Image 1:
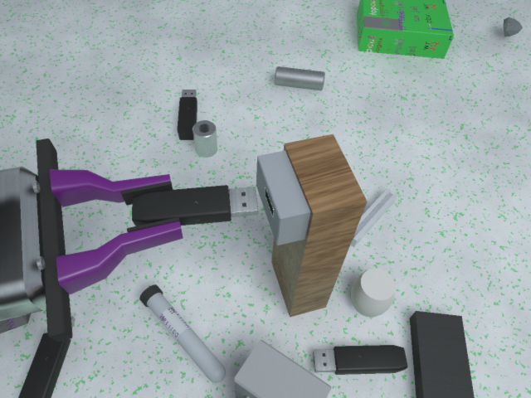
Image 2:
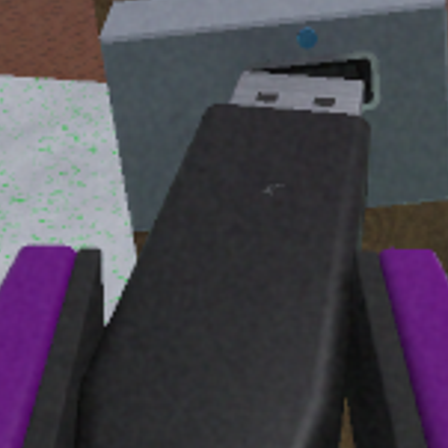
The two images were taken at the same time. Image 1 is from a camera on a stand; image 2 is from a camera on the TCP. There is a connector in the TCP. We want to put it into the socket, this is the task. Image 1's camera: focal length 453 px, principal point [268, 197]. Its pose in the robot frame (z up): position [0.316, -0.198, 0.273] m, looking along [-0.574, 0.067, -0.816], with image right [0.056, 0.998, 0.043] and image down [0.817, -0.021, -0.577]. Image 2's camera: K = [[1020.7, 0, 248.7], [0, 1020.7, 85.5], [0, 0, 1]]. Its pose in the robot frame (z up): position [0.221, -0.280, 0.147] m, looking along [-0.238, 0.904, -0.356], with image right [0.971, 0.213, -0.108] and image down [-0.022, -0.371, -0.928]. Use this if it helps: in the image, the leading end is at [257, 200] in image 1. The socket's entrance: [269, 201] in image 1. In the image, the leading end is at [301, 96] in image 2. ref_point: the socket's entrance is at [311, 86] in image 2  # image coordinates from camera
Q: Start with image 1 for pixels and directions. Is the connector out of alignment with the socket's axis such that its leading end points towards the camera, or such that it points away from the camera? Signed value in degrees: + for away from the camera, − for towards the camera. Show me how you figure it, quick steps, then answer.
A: If it were straight, the connector would be seen about 80° from end-on
It's seen about 88° from end-on
Its back end leans 88 - 80 = 8° away from the camera, so its leading end points towards the camera
Answer: -8

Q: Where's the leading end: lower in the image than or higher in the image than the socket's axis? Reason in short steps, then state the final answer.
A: Leading end at [257, 200], socket at [269, 201]
Gap along the axis ≈ 5.2 mm
Pushed straight in, it lands at [268, 198]
Its miss has a component of 3.8 px up in the image
Scale that way ≈ 2.26 px/mm
Offset = 3.8 / 2.26 = 1.7 mm
Answer: Higher

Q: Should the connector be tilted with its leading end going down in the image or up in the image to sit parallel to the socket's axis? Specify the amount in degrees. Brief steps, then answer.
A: Leading end at [257, 200]
50 mm back along its center line: [142, 210]
If it were straight, that would be at [141, 225]
The difference has a component of 14.6 px up in the image
At about 2.35 px/mm, that's 14.6 / 2.35 = 6.2 mm
Its back end leans asin(6.2 / 50) = 7° that way, so its leading end points down in the image
Answer: Up, 7°

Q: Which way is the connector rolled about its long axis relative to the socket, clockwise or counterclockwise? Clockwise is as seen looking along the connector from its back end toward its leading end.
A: Clockwise
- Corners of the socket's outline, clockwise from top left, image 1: [265, 187], [273, 210], [272, 216], [265, 194]
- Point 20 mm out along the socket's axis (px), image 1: [225, 211]
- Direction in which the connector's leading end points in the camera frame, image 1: [0.99, -0.09, 0.06]
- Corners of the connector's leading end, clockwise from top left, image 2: [241, 70], [364, 79], [361, 121], [240, 111]
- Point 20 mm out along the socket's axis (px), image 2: [328, 171]
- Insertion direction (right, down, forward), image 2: [-0.01, -0.36, 0.93]
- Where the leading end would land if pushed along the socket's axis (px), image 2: [298, 77]
